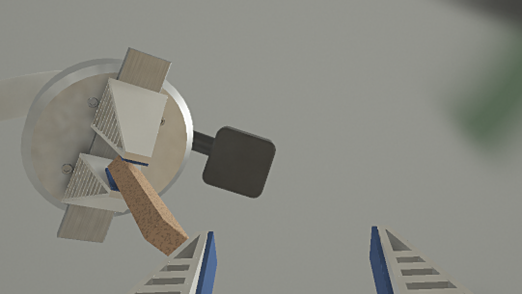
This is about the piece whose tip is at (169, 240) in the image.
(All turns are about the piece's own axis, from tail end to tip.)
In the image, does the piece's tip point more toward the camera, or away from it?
Toward
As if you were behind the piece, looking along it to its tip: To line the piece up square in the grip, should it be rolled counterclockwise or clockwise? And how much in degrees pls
26 degrees clockwise
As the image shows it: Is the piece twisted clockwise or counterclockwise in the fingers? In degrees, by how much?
26 degrees clockwise
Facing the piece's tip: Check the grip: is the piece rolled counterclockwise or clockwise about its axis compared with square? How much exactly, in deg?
26 degrees clockwise
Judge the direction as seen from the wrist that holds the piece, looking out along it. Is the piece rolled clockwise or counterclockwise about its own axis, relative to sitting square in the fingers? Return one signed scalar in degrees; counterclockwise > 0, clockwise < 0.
26
